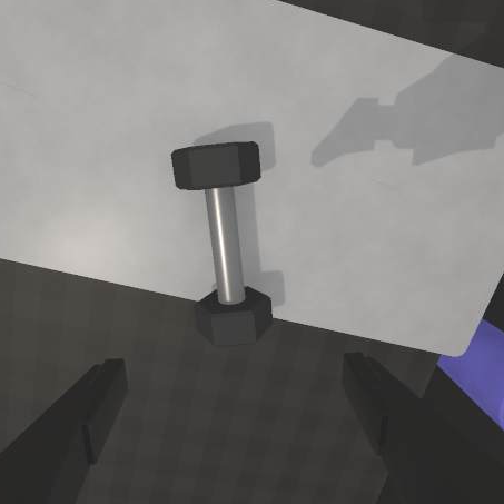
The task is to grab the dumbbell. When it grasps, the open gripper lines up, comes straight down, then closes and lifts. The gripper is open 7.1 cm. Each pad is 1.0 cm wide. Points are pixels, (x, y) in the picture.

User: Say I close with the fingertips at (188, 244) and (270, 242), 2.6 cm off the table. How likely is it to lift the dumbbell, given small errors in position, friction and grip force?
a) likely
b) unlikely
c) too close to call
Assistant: c
